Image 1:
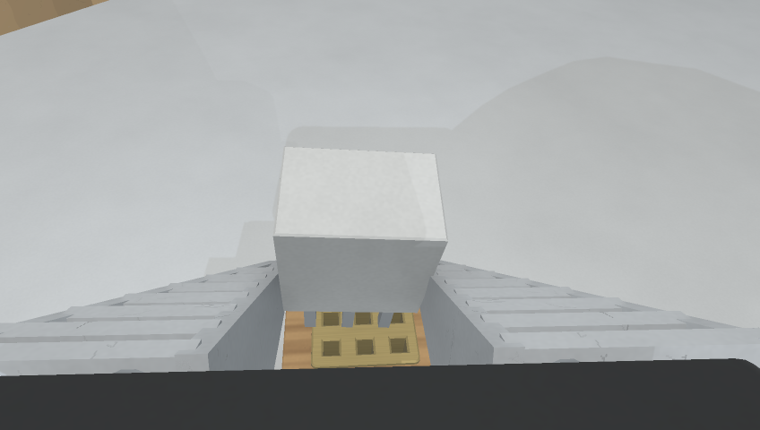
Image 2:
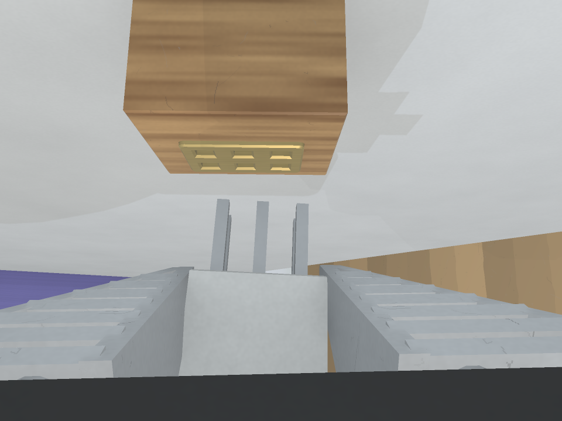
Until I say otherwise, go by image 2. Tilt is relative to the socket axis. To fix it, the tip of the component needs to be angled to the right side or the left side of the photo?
It needs to be angled to the left side.
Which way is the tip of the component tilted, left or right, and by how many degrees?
Right, 2 degrees
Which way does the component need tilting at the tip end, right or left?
Left
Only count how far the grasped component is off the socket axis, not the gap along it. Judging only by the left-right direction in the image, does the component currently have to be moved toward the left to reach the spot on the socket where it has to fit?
Yes
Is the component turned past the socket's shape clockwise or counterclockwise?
clockwise
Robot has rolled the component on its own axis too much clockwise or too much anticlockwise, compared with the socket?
clockwise
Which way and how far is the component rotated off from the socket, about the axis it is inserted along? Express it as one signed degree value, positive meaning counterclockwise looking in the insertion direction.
-2°
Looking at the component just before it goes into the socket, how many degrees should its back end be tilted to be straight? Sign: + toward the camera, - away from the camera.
-11°
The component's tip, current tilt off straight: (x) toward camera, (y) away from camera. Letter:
y
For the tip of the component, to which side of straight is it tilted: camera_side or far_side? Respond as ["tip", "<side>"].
["tip", "far_side"]
